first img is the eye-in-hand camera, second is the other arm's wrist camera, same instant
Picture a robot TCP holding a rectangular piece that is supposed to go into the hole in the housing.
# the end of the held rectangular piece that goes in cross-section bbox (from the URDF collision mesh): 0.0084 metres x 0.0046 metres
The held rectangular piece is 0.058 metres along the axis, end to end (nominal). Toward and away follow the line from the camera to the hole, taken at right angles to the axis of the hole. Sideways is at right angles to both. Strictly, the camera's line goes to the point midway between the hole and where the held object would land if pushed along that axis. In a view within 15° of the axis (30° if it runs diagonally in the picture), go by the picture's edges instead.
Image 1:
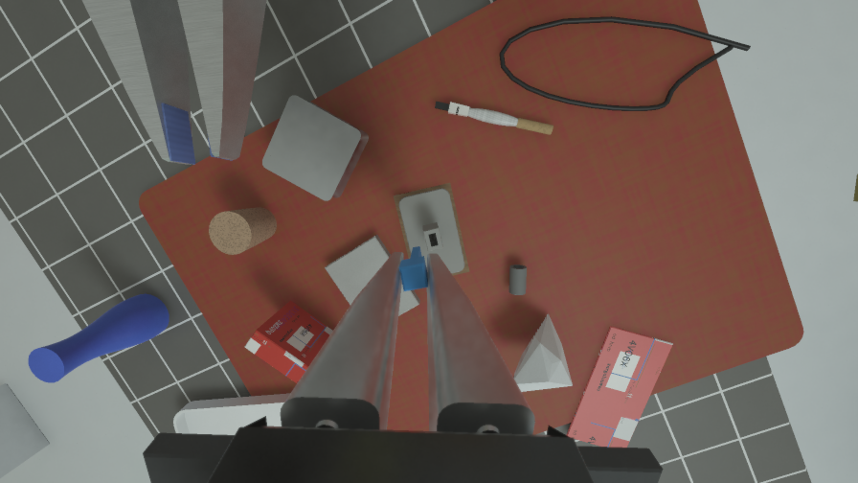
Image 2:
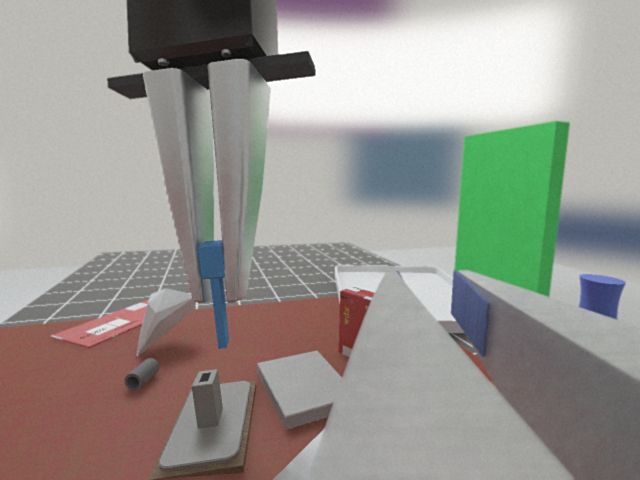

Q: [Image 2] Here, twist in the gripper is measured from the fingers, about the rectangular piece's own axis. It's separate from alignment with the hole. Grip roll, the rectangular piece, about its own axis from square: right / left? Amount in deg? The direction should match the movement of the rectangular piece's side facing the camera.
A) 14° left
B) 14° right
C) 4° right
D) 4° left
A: B

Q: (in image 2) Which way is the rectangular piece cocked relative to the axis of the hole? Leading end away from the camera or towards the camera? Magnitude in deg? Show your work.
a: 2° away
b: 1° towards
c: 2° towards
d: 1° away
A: If it were straight, the rectangular piece would be seen about 65° from end-on
It's seen about 63° from end-on
Its back end leans 65 - 63 = 2° towards the camera, so its leading end points away from the camera
=> a

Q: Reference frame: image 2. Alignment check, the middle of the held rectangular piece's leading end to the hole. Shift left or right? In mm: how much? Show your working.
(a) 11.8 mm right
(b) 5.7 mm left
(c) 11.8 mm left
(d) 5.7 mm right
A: Leading end at [224, 344], hole at [205, 377]
Gap along the axis ≈ 16.2 mm
Pushed straight in, it lands at [227, 371]
Its miss has a component of 22.9 px right
Scale that way ≈ 1.94 px/mm
Offset = 22.9 / 1.94 = 11.8 mm
=> c

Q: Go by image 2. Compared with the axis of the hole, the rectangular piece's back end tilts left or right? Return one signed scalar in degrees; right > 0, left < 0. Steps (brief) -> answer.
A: Leading end at [224, 344]
50 mm back along its center line: [214, 257]
If it were straight, that would be at [212, 256]
The difference has a component of 1.1 px right
At about 1.99 px/mm, that's 1.1 / 1.99 = 0.6 mm
Its back end leans asin(0.6 / 50) = 1° that way, so its leading end points left
=> 1
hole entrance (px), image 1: [433, 239]
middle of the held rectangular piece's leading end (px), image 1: [417, 253]
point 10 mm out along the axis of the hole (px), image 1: [433, 242]
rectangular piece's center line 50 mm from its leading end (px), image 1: [414, 273]
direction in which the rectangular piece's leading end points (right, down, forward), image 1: [0.02, -0.14, 0.99]
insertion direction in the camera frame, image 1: [-0.01, -0.17, 0.99]
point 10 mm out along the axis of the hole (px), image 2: [202, 360]
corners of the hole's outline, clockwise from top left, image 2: [202, 373], [211, 372], [207, 381], [198, 382]
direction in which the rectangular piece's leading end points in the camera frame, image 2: [0.05, 0.98, 0.19]
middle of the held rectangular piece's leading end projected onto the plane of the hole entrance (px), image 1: [417, 247]

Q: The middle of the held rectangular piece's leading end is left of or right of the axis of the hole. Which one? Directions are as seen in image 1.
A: left
